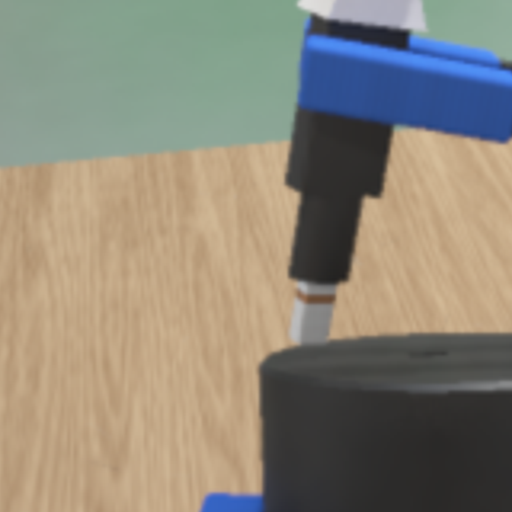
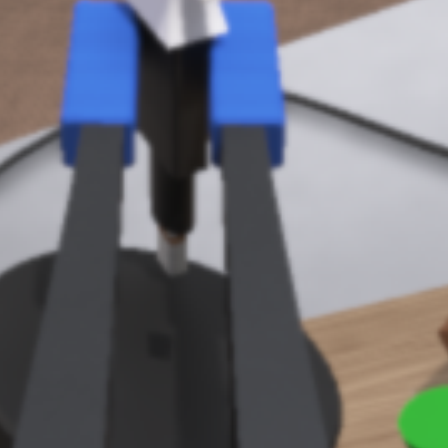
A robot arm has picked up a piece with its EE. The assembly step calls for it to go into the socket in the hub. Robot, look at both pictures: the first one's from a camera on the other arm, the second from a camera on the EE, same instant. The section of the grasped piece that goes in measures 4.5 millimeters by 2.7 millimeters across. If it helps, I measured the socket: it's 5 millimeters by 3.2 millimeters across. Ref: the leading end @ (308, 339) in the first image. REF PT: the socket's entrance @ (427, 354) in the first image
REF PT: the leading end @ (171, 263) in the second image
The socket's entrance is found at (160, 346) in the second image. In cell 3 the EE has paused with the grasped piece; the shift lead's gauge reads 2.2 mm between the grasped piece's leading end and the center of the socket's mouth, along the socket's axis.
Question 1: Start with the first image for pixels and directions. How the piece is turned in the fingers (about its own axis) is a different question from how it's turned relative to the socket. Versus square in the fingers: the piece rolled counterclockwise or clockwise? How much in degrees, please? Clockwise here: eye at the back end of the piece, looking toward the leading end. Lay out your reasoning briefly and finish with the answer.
Across its leading end, its midline runs from (292, 340) to (324, 339)
Square in the fingers, that would run from (290, 337) to (326, 342)
So it's rolled about 27° counterclockwise
Answer: Counterclockwise, 27°
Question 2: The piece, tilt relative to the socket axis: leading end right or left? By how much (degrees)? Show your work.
Leading end at (308, 339)
30 mm back along its center line: (348, 103)
If it were straight, that would be at (300, 96)
The difference has a component of 48.4 px right
At about 8.38 px/mm, that's 48.4 / 8.38 = 5.8 mm
Its back end leans asin(5.8 / 30) = 11° that way, so its leading end points left
Answer: Left, 11°
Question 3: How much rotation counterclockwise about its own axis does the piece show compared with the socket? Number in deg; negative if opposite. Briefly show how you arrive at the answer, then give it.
Across its leading end, its midline runs from (292, 340) to (324, 339)
Matched to the socket, that would run from (290, 337) to (326, 342)
So it's rolled about 27° counterclockwise
Answer: 27
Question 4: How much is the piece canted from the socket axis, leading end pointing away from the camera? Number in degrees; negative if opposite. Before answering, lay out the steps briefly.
If it were straight, the piece would be seen about 83° from end-on
It's seen about 70° from end-on
Its back end leans 83 - 70 = 13° towards the camera, so its leading end points away from the camera
Answer: 13
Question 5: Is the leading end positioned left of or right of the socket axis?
Left
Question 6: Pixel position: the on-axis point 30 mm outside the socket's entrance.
(423, 112)
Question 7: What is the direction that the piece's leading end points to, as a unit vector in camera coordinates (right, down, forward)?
[-0.19, 0.92, 0.35]
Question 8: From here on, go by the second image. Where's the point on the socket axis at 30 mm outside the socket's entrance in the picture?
(220, 132)
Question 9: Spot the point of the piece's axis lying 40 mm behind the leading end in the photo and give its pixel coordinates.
(173, 10)
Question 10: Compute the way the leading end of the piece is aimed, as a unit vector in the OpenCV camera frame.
[-0.01, 0.88, 0.47]
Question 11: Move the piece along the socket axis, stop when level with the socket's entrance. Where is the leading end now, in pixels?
(168, 276)
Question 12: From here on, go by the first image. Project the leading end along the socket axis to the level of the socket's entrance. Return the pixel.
(308, 356)
